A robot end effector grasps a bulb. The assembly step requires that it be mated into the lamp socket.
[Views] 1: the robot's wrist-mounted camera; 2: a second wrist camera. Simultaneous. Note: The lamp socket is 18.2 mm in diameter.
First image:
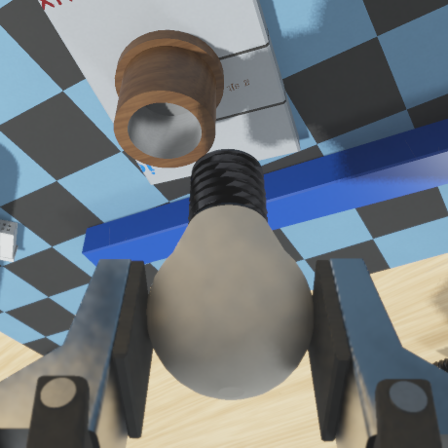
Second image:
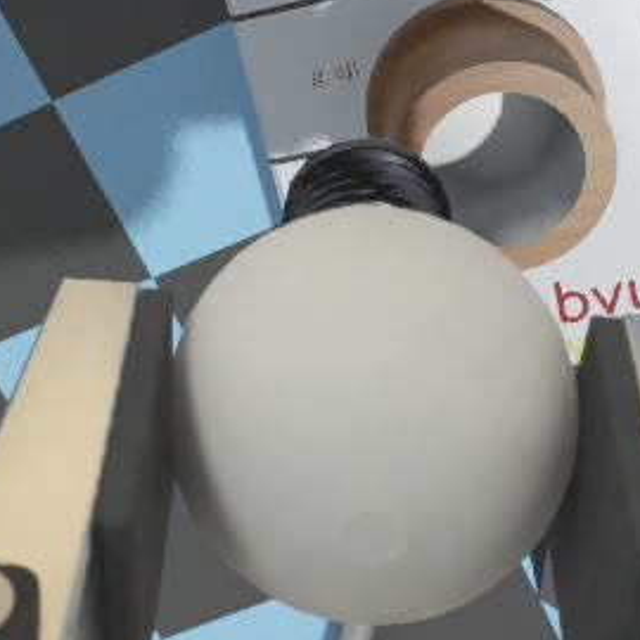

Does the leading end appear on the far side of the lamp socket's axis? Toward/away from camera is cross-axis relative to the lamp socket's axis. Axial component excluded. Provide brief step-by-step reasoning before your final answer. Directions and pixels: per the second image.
The second image: leading end at (366, 213), lamp socket at (502, 171)
The first image: leading end at (226, 173), lamp socket at (164, 132)
Let g be the gap along the axis, d the offset away from the second image's camera, and s the offset to the right in the second image
s ≈ -14.7 mm
In the second image it looks 0.2 mm out along the axis: 0.39 g + 0.91 d + 0.11 s = 0.2
In the first image it looks 7.8 mm out along the axis: 0.67 g - 0.68 d + 0.31 s = 7.8
Solving: g = 14.3 mm, d = -4.1 mm
=> No
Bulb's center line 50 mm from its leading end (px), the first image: (231, 384)
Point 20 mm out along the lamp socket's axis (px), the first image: (158, 192)
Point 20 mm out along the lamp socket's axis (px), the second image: (526, 249)
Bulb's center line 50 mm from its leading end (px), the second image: (373, 524)
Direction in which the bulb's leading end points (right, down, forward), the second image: [0.04, -0.39, 0.92]
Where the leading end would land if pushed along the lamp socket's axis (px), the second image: (363, 160)
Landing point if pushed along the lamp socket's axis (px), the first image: (226, 131)
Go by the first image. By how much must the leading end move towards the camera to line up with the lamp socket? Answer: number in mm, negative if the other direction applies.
-1.1
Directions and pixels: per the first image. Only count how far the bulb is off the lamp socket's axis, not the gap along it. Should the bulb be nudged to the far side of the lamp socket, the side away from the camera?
Yes
